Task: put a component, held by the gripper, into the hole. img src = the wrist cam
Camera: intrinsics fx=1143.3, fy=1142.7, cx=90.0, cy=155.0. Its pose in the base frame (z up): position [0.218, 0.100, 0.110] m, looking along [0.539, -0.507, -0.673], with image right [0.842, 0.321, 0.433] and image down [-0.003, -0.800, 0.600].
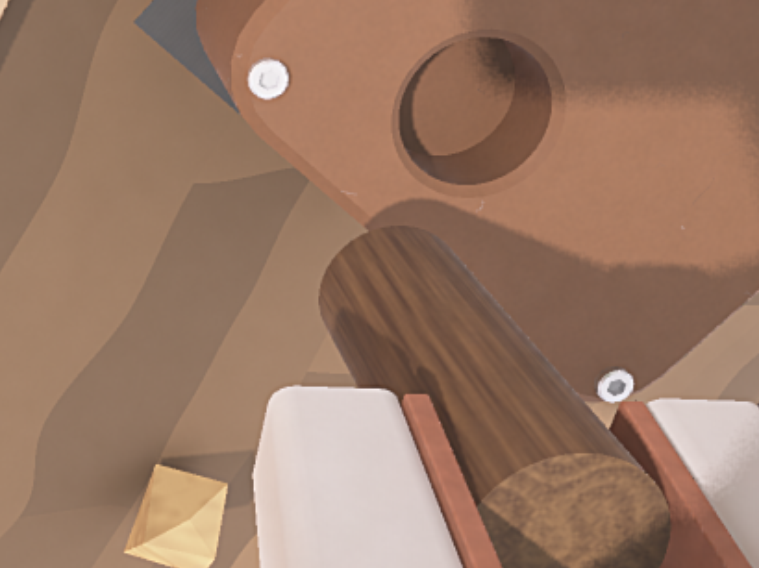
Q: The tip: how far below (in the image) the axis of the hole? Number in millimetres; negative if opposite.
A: 13.7
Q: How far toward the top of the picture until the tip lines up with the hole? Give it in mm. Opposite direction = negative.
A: 13.7
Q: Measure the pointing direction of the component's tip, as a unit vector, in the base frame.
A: [0.46, -0.23, -0.86]
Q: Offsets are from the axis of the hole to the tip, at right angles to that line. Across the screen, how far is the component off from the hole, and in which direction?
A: 12.9 mm to the left
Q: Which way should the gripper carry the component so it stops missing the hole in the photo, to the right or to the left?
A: It should carry it to the right.
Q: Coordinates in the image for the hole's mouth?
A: (478, 115)
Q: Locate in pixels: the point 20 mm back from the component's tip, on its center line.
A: (464, 399)
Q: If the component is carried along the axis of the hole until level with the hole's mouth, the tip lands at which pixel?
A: (352, 234)
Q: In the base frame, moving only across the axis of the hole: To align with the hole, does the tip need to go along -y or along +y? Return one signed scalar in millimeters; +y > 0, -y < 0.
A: 16.6
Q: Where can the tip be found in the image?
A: (391, 293)
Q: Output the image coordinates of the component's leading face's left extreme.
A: (318, 295)
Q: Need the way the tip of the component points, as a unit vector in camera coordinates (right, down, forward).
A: [-0.06, -0.33, 0.94]
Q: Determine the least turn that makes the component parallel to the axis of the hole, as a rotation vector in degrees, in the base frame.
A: [0, -1, 0]
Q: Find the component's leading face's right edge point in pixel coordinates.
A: (462, 291)
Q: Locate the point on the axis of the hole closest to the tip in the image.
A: (535, 161)
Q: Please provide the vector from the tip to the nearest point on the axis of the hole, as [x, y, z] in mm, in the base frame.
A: [8.7, 16.6, 0.3]
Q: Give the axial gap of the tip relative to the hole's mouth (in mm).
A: 15.2
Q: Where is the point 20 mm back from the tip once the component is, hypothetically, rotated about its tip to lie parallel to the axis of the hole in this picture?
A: (460, 398)
